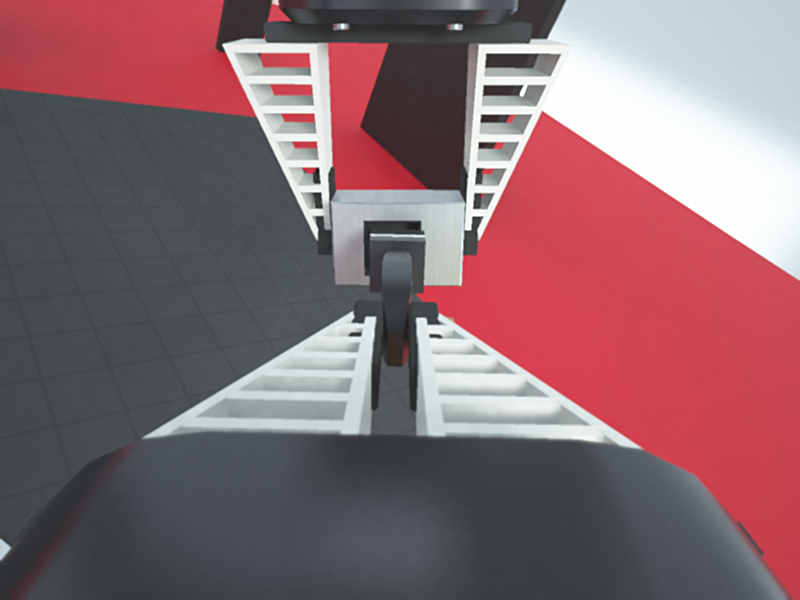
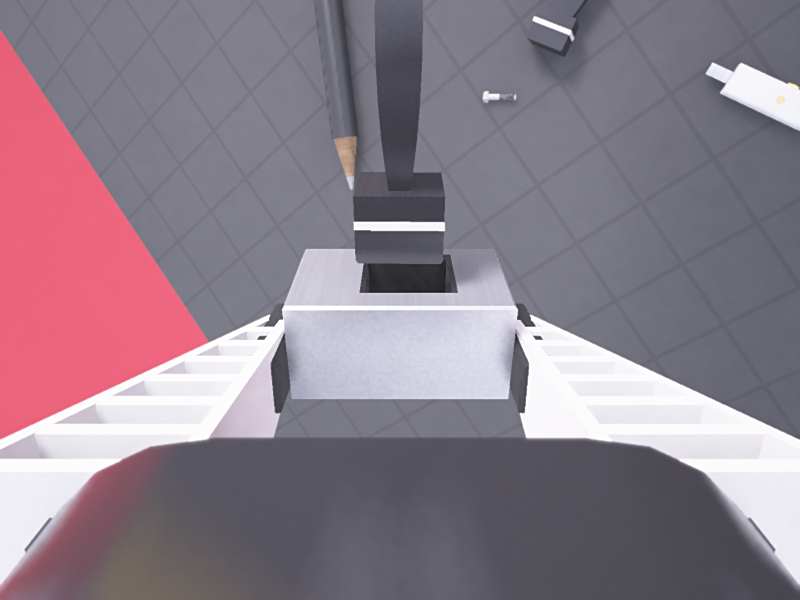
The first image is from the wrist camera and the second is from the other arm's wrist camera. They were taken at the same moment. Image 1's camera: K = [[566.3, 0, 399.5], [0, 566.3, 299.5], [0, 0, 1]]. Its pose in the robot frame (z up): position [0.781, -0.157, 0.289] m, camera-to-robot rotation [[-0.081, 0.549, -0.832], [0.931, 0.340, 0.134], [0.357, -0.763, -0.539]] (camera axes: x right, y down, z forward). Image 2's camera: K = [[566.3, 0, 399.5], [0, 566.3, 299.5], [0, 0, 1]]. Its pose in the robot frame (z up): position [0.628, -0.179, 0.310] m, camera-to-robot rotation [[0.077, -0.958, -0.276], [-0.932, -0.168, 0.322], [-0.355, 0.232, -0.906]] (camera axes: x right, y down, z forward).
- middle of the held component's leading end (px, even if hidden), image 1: [397, 254]
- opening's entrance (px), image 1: [392, 248]
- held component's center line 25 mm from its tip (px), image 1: [396, 277]
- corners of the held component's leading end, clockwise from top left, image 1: [373, 229], [422, 231], [420, 277], [372, 276]
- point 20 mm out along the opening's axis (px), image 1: [391, 266]
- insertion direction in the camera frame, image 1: [0.00, -0.37, 0.93]
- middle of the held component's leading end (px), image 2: [400, 248]
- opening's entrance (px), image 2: [408, 272]
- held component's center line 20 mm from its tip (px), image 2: [400, 158]
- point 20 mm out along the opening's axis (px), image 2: [408, 186]
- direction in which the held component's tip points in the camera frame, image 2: [0.00, 0.89, 0.46]
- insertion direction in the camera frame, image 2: [0.00, 0.89, 0.46]
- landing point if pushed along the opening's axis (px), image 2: [400, 271]
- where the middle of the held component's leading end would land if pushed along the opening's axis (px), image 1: [397, 249]
